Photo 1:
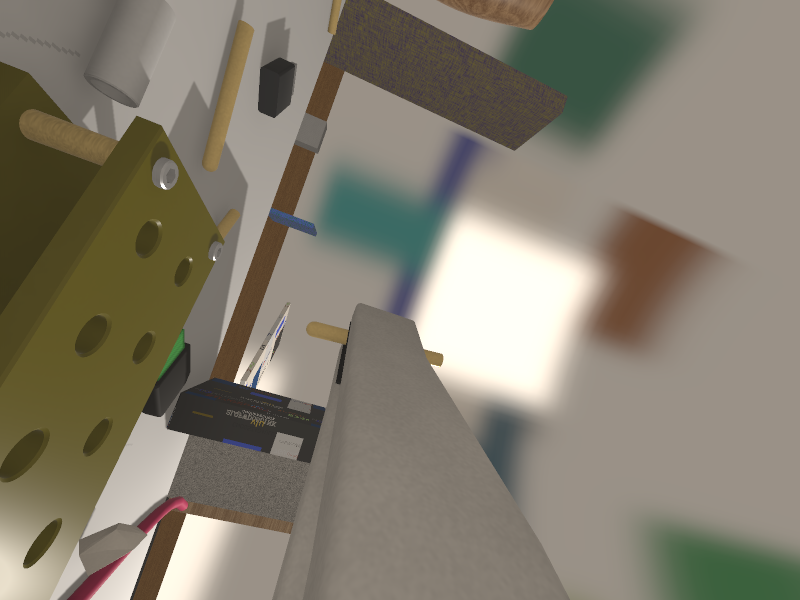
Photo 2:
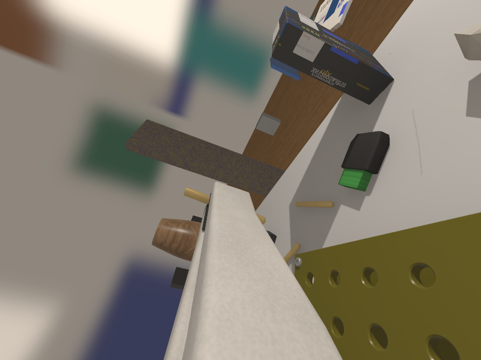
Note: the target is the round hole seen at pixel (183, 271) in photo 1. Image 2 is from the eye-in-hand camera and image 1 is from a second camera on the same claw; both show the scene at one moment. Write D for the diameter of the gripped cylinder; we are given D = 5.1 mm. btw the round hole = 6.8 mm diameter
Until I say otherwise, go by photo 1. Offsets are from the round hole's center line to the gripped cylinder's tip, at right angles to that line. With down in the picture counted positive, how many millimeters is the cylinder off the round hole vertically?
4.3 mm

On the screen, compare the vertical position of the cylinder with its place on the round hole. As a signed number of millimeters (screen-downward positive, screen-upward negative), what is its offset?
+4.3 mm

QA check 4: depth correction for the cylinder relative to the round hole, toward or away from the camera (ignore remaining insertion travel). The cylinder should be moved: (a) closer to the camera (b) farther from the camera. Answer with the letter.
a

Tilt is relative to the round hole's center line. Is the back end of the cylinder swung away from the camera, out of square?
Yes

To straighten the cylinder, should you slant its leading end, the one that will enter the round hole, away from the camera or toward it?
away

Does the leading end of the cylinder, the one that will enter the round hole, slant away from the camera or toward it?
toward

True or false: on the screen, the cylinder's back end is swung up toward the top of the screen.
True

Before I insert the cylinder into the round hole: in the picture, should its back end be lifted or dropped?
Dropped
